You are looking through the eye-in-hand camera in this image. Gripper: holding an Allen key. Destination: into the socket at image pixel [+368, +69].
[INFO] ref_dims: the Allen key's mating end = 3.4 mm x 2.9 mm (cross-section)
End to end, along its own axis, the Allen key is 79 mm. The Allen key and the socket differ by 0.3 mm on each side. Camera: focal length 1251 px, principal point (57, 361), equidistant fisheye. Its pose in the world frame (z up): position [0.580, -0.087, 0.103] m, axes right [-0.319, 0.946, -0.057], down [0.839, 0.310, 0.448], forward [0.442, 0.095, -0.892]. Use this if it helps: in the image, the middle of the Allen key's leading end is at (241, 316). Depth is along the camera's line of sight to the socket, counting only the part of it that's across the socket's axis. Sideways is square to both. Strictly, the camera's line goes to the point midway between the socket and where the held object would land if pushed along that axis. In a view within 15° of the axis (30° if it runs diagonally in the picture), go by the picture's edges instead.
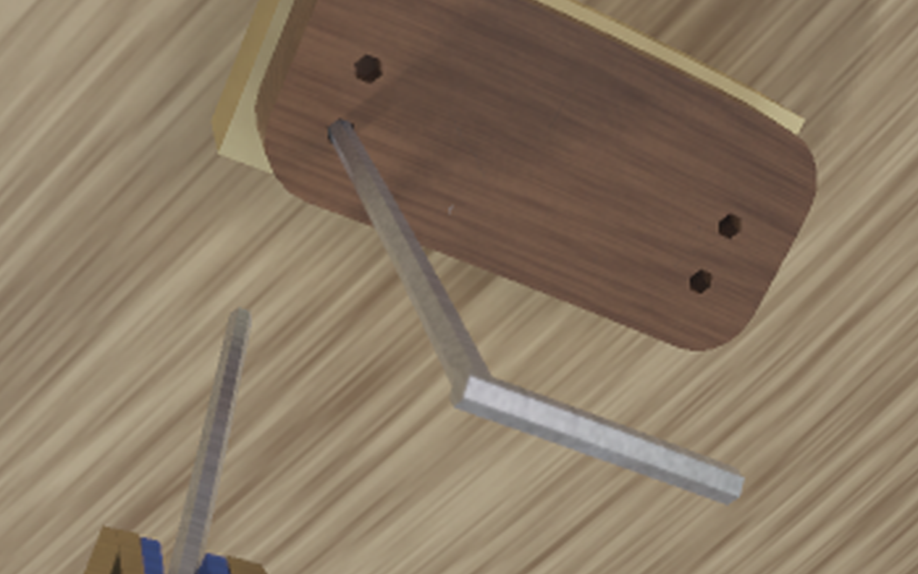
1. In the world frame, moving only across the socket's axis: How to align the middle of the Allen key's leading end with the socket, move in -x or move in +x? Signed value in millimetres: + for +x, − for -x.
-38.9
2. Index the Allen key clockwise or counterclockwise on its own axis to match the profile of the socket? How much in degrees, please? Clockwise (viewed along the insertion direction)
2° clockwise
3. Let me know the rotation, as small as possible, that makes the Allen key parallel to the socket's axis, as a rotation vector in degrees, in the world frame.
[-8, -9, 0]
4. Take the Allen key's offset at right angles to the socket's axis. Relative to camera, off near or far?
Far
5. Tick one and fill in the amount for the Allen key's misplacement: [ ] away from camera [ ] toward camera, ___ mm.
Away from camera, 26.8 mm
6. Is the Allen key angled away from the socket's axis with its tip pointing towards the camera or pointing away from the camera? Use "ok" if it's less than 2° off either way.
ok
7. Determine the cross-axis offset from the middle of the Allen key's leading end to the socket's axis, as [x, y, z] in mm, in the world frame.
[-38.9, 2.6, 0.0]
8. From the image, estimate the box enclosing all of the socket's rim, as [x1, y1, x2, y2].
[354, 54, 382, 83]
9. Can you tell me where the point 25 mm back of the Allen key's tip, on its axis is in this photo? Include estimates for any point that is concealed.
(219, 416)
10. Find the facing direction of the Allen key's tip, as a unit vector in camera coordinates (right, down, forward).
[0.23, -0.52, 0.82]
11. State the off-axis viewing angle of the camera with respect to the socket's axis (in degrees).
17
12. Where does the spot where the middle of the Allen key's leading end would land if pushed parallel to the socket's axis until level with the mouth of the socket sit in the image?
(240, 315)
